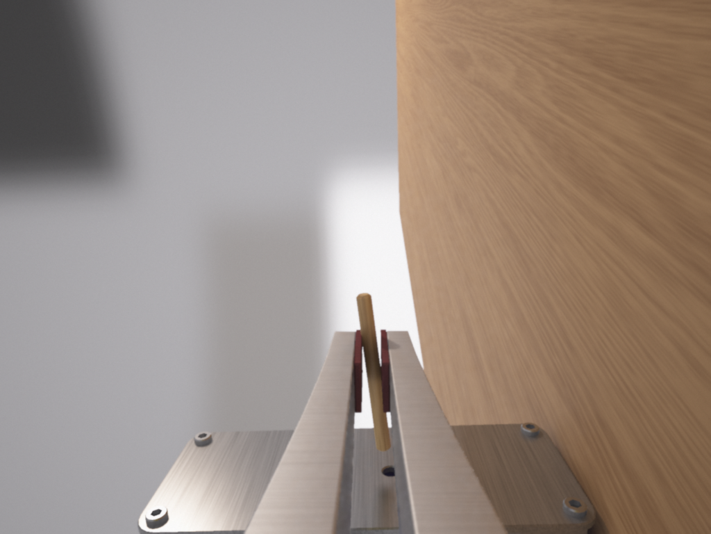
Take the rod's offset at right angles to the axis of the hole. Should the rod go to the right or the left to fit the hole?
It should go to the right.
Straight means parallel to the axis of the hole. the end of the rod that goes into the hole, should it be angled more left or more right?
left
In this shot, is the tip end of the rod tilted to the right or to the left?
It's tilted to the right.
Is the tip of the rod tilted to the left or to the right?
The tip is tilted to the right.
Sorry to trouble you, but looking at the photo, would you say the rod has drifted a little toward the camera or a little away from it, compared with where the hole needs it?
away
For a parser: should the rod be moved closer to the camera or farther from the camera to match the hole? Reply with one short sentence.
It should be moved closer to the camera.
